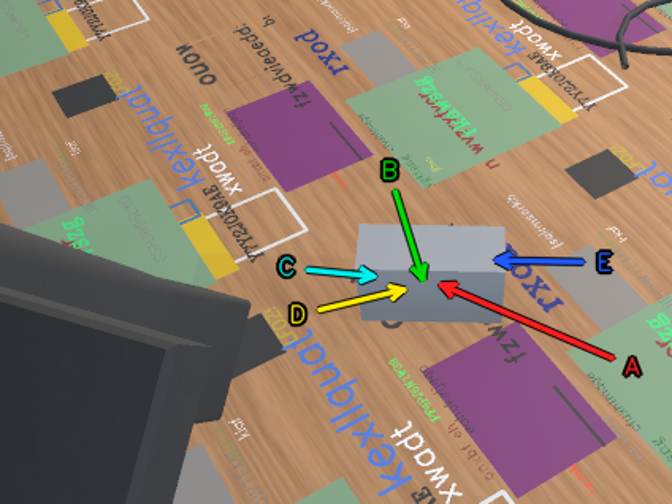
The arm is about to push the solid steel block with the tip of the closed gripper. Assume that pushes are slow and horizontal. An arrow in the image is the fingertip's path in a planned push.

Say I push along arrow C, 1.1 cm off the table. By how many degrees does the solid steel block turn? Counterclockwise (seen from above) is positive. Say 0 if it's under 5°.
0

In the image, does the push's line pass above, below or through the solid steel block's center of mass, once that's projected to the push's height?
Through it

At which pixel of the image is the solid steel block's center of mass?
(431, 274)

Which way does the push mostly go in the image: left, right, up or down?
right

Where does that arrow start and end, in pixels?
From (307, 269) to (373, 276)
